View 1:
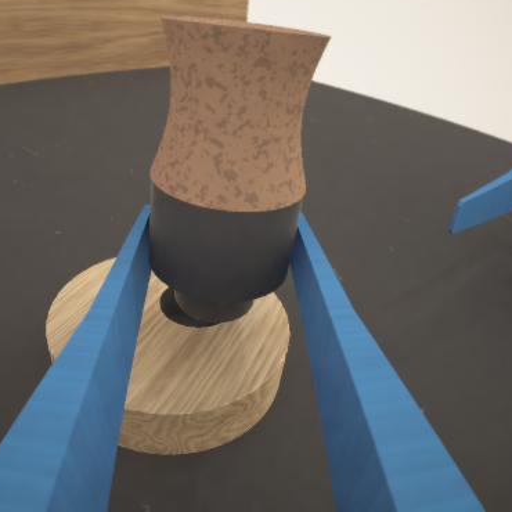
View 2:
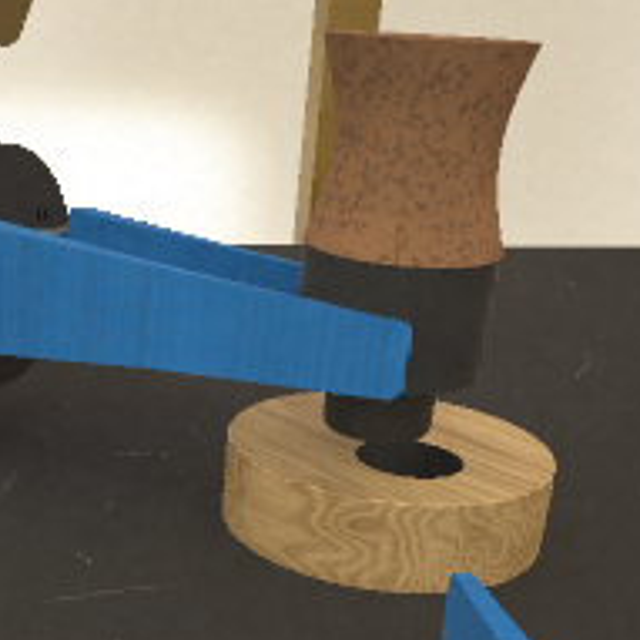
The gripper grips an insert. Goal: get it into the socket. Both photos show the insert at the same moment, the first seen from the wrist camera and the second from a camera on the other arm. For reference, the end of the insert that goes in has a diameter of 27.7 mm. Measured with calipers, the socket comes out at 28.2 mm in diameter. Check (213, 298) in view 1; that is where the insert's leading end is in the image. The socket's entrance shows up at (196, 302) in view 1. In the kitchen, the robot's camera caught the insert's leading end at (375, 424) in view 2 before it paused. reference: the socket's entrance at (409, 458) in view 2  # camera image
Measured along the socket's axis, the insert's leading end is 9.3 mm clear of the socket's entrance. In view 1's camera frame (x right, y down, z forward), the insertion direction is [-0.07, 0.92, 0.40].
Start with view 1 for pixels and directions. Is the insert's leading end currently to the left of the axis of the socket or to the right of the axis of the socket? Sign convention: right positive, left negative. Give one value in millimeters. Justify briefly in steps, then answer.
Leading end at (213, 298), socket at (196, 302)
Gap along the axis ≈ 9.3 mm
Pushed straight in, it lands at (212, 318)
Its miss has a component of 16.5 px right
Scale that way ≈ 2.72 px/mm
Offset = 16.5 / 2.72 = 6.1 mm
=> 6.1
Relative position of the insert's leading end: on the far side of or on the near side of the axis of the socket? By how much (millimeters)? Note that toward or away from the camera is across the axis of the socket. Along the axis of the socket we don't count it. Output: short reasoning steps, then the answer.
View 1: leading end at (213, 298), socket at (196, 302)
View 2: leading end at (375, 424), socket at (409, 458)
Let g be the gap along the axis, d the offset away from view 1's camera, and s the offset to the right in view 1
s ≈ 6.1 mm
In view 1 it looks 1.8 mm out along the axis: 0.77 g + 0.63 d - 0.01 s = 1.8
In view 2 it looks -9.6 mm across the axis (right is positive): 0.97 d - 0.25 s = -9.6
Solving: g = 9.2 mm, d = -8.3 mm
=> Near side, 8.3 mm
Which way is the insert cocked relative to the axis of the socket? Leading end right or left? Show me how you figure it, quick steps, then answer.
Leading end at (213, 298)
50 mm back along its center line: (229, 163)
If it were straight, that would be at (224, 164)
The difference has a component of 5.0 px right
At about 3.37 px/mm, that's 5.0 / 3.37 = 1.5 mm
Its upper end leans asin(1.5 / 50) = 2° that way, so its leading end points left
=> Left
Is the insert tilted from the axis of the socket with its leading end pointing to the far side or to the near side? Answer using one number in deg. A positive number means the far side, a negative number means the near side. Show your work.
If it were straight, the insert would be seen about 51° from end-on
It's seen about 53° from end-on
Its upper end leans 53 - 51 = 2° to the far side, so its leading end points to the near side
=> -2
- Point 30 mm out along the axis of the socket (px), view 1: (200, 234)
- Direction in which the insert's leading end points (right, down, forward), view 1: [-0.10, 0.92, 0.38]
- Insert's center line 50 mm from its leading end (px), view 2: (403, 227)
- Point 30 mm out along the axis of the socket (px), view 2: (425, 346)
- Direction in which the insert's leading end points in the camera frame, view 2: [-0.05, 0.90, 0.44]
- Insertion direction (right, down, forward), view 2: [-0.04, 0.91, 0.41]
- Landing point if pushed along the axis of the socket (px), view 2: (371, 458)
